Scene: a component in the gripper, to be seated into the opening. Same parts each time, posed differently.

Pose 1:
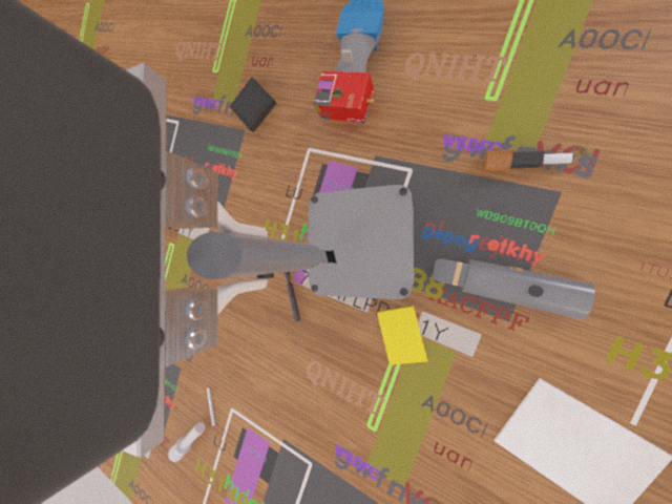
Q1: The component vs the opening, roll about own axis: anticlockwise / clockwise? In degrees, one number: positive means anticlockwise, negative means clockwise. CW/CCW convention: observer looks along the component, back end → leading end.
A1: 0

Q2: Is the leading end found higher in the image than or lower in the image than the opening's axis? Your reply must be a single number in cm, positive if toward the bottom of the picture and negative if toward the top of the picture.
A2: 0.00

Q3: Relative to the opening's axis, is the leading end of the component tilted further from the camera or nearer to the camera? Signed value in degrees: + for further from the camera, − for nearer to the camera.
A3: 0

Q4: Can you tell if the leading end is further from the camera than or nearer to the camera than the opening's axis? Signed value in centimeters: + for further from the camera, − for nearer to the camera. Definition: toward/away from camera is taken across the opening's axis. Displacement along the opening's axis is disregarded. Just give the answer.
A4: 0.00

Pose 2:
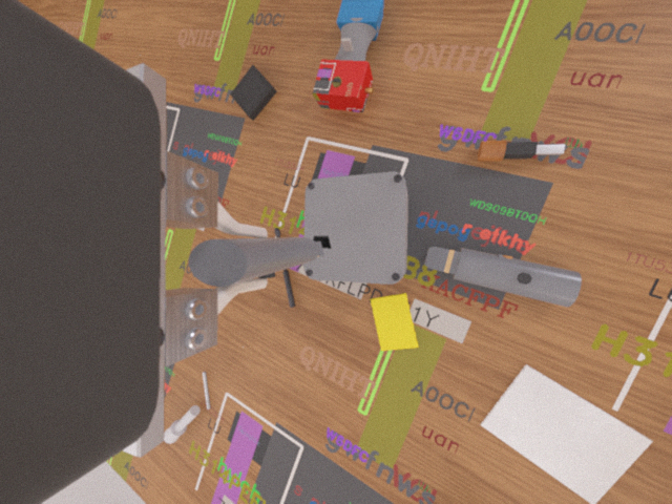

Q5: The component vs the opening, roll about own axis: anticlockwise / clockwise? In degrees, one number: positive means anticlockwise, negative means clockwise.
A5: 1

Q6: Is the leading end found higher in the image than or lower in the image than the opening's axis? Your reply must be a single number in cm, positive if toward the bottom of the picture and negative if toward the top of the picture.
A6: 0.52

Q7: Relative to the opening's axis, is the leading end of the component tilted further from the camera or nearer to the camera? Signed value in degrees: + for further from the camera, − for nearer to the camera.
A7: 4

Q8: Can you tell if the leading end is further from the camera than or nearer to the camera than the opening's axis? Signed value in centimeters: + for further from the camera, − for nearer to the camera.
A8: -0.24

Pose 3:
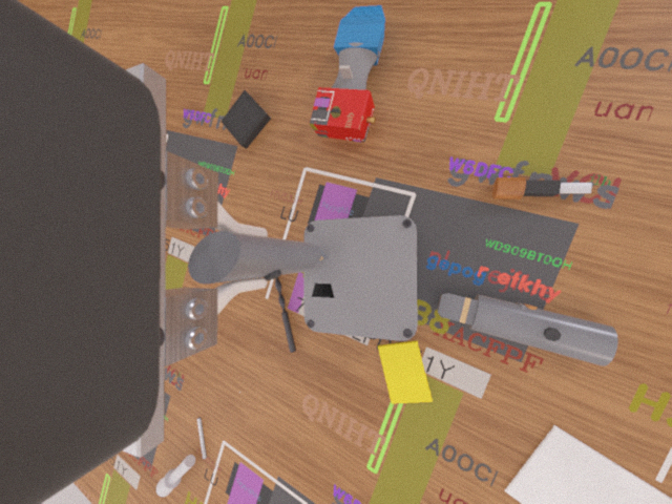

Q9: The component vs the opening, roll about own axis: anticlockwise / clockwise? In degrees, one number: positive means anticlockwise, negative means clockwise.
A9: 26

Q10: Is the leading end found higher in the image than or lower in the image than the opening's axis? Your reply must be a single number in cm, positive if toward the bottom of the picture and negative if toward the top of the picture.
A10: -2.27

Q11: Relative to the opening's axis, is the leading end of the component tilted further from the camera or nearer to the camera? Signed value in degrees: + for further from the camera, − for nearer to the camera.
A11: 0

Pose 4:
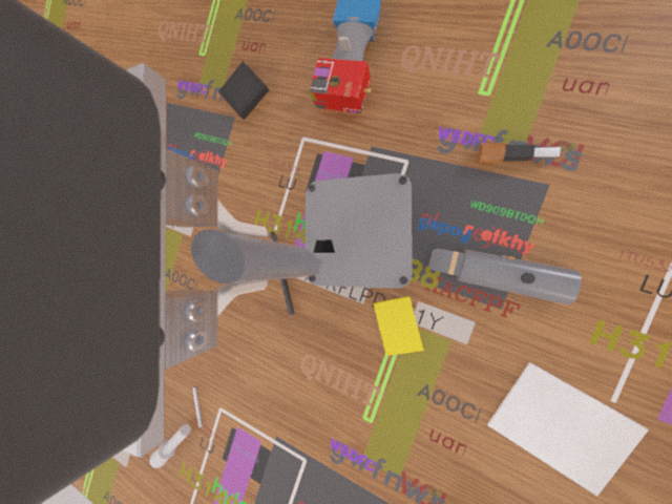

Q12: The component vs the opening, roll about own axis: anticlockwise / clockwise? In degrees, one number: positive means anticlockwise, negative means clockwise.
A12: -30

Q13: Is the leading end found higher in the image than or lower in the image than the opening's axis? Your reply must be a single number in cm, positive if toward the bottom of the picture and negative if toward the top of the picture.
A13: 1.16

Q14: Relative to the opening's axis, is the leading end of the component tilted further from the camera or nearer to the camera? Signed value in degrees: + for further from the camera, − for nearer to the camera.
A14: -1

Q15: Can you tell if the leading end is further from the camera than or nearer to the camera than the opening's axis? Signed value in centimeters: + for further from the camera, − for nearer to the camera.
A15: 0.33

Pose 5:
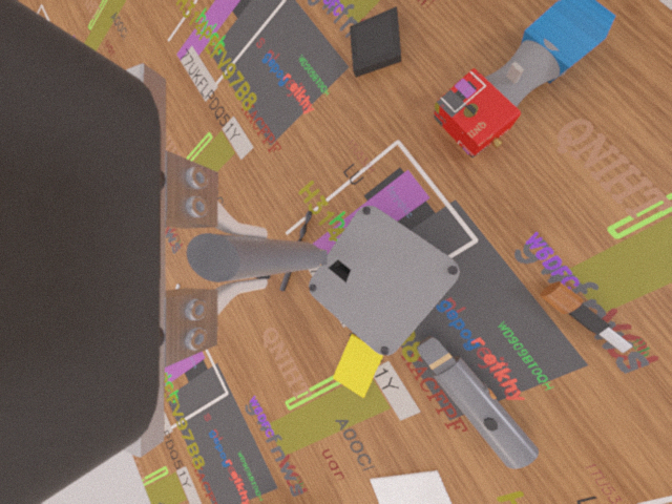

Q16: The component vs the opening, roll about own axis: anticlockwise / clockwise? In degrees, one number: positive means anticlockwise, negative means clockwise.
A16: 23

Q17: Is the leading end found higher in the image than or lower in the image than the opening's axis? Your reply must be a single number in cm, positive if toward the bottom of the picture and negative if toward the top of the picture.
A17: -1.19

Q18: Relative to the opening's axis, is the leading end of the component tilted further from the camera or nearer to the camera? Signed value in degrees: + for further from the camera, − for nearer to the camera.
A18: 0

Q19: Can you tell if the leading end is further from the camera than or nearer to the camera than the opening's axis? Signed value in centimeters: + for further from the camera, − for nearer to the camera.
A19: 1.14

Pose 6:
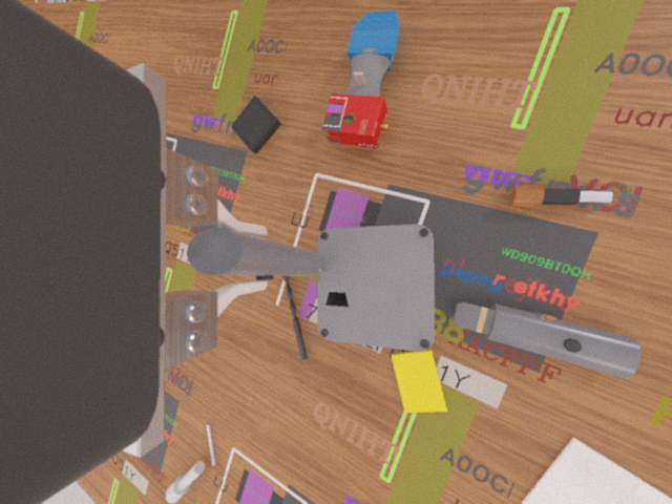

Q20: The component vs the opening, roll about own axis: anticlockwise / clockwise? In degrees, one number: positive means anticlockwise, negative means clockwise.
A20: 0

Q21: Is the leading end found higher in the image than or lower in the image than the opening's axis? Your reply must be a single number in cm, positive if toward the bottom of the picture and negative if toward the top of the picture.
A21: -2.62

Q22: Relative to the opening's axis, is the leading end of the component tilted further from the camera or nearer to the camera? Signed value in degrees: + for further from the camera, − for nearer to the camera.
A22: 1

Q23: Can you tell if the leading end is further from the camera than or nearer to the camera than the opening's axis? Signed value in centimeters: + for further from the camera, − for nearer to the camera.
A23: 0.58

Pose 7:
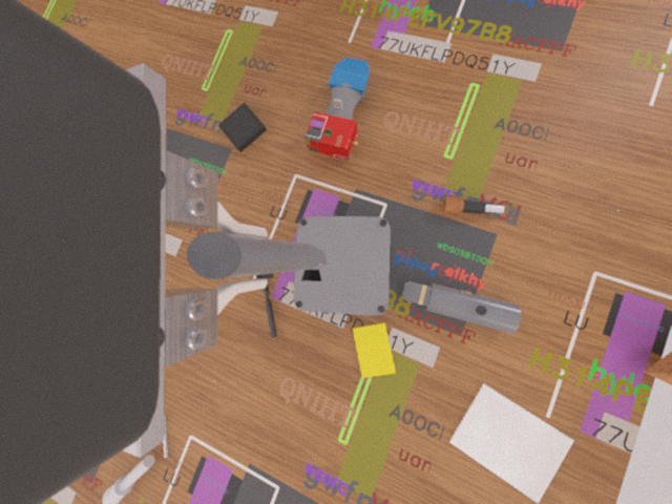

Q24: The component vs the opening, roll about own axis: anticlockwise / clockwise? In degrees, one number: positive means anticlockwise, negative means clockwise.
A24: -2

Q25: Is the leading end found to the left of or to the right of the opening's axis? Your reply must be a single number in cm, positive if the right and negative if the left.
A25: 1.16

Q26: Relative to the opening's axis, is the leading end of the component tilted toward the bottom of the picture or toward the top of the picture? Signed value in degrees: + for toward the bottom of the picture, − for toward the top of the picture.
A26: -5

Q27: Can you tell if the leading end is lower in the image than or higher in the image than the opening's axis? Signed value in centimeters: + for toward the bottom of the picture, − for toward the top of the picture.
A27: -1.21

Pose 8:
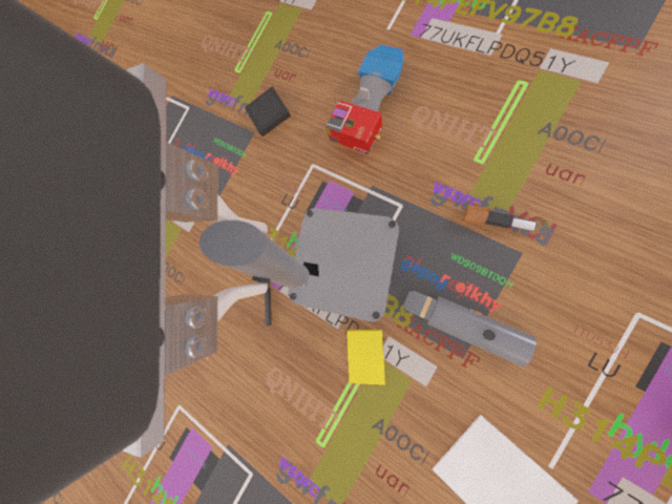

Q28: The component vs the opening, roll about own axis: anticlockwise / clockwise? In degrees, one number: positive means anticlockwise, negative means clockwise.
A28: 2

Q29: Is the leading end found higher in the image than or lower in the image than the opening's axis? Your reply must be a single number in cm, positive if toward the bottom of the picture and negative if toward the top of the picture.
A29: 0.83

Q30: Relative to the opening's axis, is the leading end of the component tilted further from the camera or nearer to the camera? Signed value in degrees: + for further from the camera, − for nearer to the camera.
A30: 6

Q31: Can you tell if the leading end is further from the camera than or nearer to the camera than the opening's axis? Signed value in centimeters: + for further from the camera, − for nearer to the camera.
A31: 0.02
